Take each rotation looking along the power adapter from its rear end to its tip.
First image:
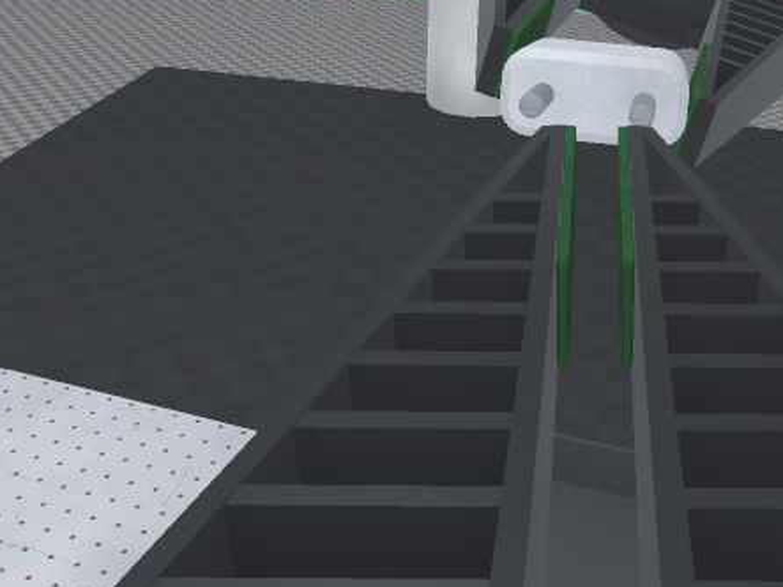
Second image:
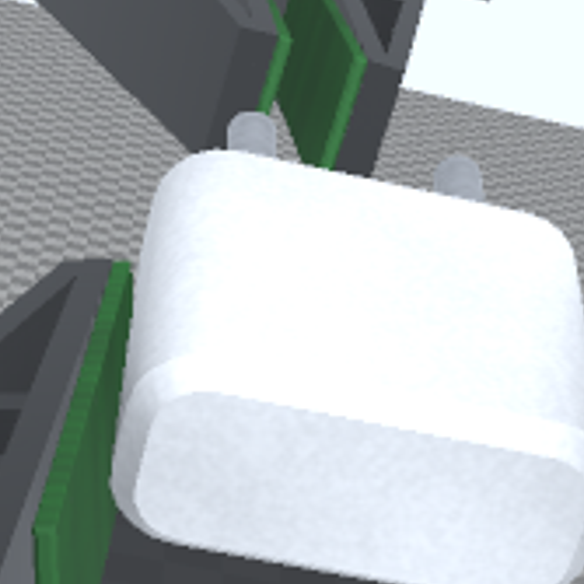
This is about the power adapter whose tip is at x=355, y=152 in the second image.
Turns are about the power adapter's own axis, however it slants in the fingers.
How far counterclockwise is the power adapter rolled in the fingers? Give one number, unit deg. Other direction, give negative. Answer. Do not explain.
-13.8
